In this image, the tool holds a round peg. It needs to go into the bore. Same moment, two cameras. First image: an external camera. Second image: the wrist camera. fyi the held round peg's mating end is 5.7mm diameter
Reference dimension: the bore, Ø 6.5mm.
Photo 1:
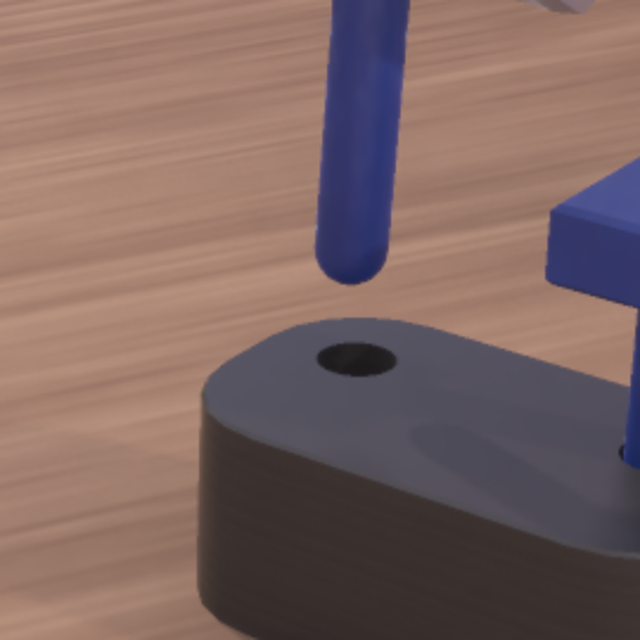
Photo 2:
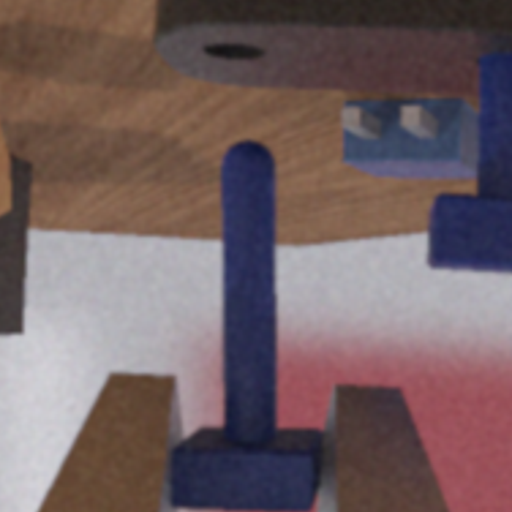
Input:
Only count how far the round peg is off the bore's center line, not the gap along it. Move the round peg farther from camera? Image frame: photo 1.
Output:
Yes
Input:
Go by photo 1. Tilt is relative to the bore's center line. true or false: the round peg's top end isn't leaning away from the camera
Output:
true
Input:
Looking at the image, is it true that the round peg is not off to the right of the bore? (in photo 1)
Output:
Yes
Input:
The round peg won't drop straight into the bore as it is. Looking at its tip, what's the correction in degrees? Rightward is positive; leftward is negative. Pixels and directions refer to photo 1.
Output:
+2°
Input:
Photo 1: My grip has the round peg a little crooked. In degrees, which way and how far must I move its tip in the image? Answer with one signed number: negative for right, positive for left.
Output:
-2°
